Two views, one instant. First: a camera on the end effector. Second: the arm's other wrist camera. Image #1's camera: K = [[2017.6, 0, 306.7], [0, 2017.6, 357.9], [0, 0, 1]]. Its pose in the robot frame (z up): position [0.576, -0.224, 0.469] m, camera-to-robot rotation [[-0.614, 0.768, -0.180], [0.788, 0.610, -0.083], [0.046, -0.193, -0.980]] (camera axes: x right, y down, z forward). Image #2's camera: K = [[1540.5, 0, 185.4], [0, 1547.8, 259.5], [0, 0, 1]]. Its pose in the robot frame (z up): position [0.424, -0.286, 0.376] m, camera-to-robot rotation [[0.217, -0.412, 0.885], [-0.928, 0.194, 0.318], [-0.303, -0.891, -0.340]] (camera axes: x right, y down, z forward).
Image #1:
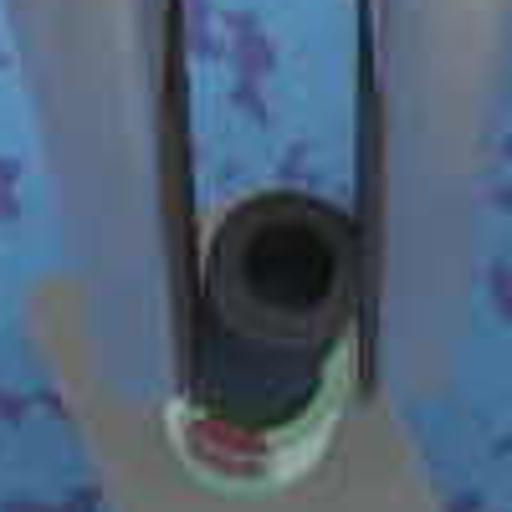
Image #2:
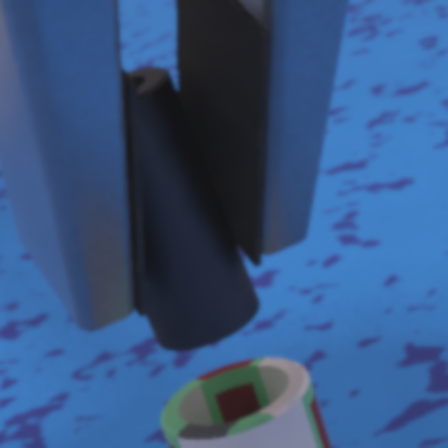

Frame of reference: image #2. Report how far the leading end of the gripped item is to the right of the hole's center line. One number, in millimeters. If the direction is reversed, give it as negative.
0.0
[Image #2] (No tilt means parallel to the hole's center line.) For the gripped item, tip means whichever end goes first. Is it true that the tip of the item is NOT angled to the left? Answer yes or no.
yes
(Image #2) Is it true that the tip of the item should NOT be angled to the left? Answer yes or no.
no
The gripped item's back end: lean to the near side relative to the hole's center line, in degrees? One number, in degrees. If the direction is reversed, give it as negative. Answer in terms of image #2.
1
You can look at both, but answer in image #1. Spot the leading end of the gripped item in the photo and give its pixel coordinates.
[257, 342]
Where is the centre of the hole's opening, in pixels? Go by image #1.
[255, 362]
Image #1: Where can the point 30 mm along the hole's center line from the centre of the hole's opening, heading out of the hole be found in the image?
[265, 273]
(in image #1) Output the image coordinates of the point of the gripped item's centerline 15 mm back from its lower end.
[276, 298]
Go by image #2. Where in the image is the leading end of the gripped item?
[208, 321]
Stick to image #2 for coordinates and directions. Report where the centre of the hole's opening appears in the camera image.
[233, 394]
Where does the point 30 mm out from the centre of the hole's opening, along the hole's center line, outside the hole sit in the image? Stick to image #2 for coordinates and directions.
[135, 104]
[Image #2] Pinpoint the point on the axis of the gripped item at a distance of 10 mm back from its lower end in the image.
[170, 228]
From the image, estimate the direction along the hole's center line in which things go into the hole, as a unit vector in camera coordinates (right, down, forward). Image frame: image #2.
[0.30, 0.89, 0.34]
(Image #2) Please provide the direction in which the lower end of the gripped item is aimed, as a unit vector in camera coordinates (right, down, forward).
[0.35, 0.86, 0.36]
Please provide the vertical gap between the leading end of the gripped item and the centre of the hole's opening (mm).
8.0 mm
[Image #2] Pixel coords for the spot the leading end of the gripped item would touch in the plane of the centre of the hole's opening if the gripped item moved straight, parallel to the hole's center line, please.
[233, 394]
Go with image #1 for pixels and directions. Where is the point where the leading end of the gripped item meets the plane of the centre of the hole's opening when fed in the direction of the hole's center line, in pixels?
[255, 363]
